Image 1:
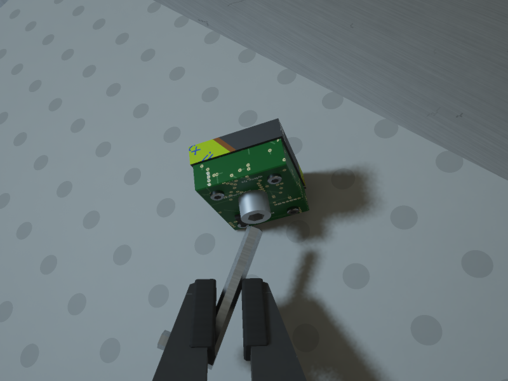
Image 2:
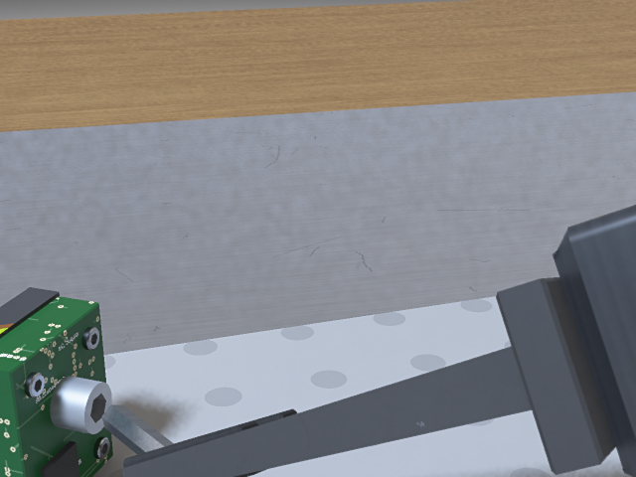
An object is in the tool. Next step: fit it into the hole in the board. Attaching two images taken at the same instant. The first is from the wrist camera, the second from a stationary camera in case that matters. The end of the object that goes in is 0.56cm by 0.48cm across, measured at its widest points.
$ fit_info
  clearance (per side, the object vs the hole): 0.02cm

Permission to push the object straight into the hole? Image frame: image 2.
No. Swing the object's back end 17° up in the image and 25° farther from the camera, pivoting on its tip. Turn it 21° counterclockwise, as seen from its back end. Shift the object 0.9 mm up in the image and 0.6 mm farther from the camera. Then guide it straight in.
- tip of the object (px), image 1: (255, 228)
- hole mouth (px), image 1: (256, 217)
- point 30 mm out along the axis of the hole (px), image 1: (270, 305)
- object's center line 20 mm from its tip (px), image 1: (233, 285)
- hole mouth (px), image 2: (98, 408)
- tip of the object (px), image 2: (113, 415)
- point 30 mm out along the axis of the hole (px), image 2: (238, 435)
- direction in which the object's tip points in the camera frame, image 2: [-0.65, -0.27, 0.71]
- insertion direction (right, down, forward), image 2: [-0.94, -0.12, 0.31]
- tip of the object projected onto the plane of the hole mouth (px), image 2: (96, 412)
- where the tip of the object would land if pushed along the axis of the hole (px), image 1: (253, 218)
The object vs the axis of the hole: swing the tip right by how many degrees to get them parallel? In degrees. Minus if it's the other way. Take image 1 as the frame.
-29
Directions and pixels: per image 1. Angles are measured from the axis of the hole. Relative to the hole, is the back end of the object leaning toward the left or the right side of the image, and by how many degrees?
Toward the left side, 29 degrees
